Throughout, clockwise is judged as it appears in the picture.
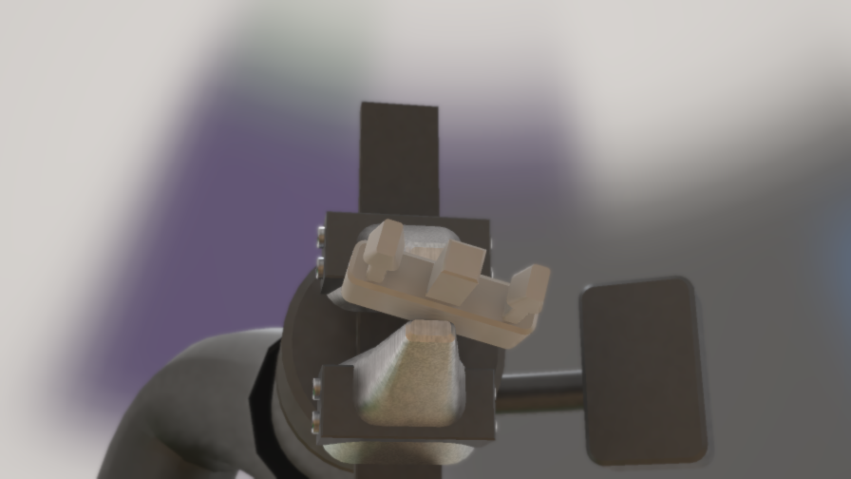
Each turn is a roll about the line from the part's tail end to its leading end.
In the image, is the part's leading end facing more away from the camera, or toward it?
Toward

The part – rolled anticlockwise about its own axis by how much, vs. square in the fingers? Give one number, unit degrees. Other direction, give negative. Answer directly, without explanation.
-15

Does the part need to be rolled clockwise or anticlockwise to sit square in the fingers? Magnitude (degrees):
15 deg anticlockwise
